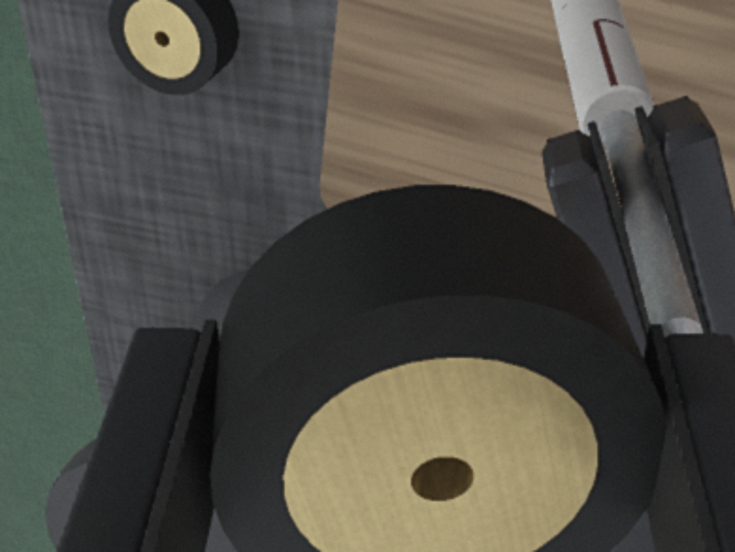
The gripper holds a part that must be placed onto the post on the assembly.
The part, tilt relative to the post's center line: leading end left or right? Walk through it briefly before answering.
Leading end at (421, 353)
10 mm back along its center line: (431, 415)
If it were straight, that would be at (419, 416)
The difference has a component of 11.8 px right
At about 9.76 px/mm, that's 11.8 / 9.76 = 1.2 mm
Its tail end leans asin(1.2 / 10) = 7° that way, so its leading end points left
Final answer: left
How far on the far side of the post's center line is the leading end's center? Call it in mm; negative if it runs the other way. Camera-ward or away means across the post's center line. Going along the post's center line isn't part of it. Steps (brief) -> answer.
Leading end at (421, 353), post at (680, 343)
Gap along the axis ≈ 4.7 mm
Pushed straight on, it lands at (421, 326)
Its miss has a component of 49.1 px towards the camera
Scale that way ≈ 6.86 px/mm
Offset = 49.1 / 6.86 = 7.2 mm
Final answer: -7.2
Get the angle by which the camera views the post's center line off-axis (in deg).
41 deg
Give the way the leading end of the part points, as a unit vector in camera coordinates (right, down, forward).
[-0.10, -0.60, 0.79]
